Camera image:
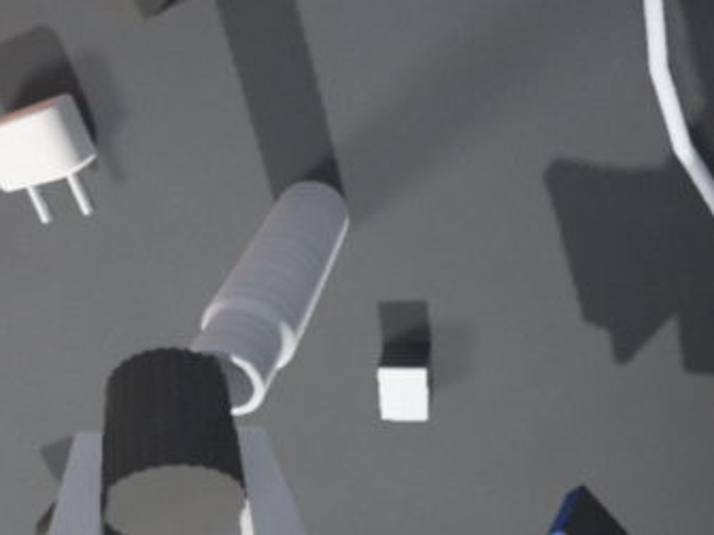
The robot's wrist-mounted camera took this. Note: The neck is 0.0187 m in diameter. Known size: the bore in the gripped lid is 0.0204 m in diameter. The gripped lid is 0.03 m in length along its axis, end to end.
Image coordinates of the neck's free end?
[219, 383]
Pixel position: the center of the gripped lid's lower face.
[166, 391]
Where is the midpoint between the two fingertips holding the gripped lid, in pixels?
[169, 437]
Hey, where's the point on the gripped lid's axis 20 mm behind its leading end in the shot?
[171, 464]
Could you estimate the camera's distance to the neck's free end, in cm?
14.4 cm
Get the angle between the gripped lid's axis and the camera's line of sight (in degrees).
45°
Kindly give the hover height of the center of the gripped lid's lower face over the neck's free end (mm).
7 mm
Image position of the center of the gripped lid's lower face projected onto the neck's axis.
[206, 405]
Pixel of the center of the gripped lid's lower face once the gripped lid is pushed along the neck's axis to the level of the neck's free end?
[181, 369]
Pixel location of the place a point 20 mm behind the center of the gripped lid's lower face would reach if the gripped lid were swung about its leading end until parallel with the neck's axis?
[119, 456]
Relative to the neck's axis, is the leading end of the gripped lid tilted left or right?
Left
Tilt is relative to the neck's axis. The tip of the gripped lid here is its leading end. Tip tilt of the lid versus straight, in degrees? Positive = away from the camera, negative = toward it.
+11°
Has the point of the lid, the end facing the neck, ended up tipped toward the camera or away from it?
Away from it
